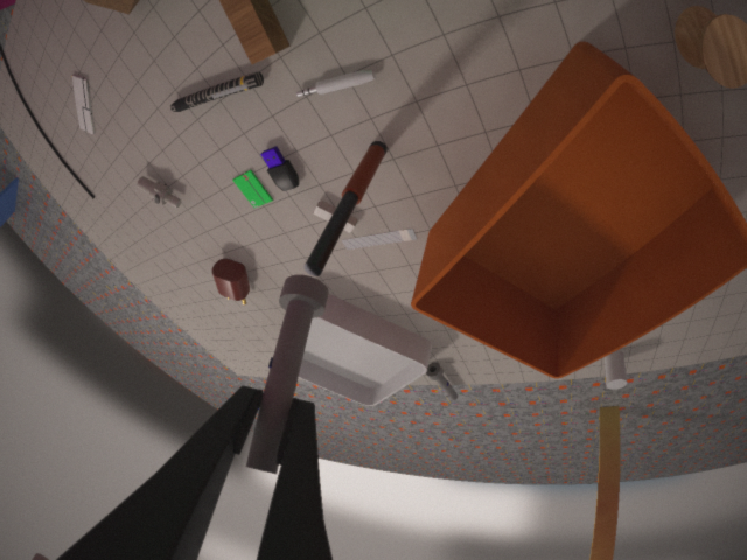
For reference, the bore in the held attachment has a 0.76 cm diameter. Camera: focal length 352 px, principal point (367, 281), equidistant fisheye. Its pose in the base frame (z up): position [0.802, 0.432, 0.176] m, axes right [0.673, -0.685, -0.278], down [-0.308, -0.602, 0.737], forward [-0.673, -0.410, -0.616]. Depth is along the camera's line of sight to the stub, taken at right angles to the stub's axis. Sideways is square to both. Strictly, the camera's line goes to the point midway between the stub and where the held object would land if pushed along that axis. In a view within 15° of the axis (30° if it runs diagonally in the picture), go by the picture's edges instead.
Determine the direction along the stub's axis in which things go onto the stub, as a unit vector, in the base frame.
[0.00, 0.00, -1.00]
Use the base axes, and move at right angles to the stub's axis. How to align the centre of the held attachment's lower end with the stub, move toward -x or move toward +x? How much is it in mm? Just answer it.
2.3 mm +x
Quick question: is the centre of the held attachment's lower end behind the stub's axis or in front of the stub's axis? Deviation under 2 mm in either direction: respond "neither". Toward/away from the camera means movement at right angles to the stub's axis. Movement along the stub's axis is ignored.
behind
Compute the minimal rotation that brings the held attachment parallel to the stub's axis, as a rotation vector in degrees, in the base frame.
[-10, -1, 0]
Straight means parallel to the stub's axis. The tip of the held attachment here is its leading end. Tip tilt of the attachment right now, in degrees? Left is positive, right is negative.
+10°
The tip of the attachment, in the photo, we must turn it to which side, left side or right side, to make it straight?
right
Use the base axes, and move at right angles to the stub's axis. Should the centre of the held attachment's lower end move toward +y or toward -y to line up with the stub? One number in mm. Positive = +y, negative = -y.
1.9
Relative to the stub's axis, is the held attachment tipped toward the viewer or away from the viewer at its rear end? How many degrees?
2 degrees away
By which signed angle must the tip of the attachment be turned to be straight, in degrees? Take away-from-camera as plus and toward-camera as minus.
+2°
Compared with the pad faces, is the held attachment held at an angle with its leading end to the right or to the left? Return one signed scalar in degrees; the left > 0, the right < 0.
0
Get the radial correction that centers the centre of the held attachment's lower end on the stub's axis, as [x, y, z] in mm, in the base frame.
[2.3, 1.9, 0.0]
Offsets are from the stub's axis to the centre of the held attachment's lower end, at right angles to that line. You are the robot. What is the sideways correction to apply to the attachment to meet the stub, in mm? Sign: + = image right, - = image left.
-1.0 mm
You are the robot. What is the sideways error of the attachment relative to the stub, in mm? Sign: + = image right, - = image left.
+1.0 mm
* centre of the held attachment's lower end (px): (306, 287)
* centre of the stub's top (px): (312, 269)
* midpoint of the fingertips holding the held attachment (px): (277, 398)
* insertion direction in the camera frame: [0.28, -0.74, 0.62]
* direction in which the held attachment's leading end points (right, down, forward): [0.14, -0.82, 0.55]
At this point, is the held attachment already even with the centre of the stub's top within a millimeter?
no
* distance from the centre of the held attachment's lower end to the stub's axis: 3.0 mm
